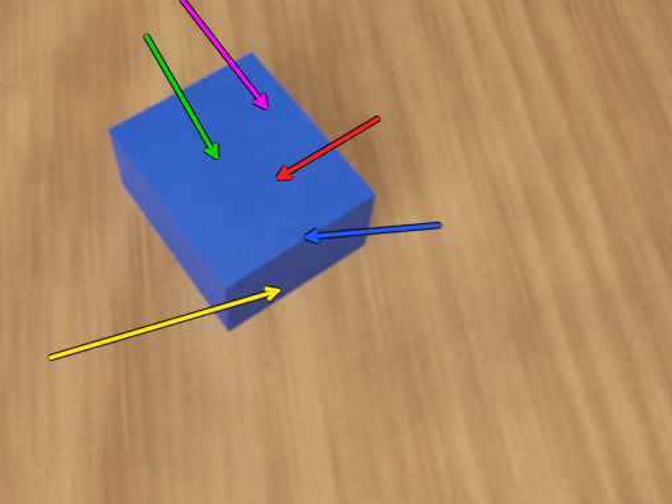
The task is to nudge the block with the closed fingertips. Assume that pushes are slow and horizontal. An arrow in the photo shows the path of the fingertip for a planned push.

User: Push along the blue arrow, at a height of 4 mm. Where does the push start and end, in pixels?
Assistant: From [439, 225] to [306, 236]

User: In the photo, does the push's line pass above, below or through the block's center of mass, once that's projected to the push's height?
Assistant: Below it

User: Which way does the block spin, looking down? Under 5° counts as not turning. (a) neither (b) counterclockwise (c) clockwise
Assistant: c
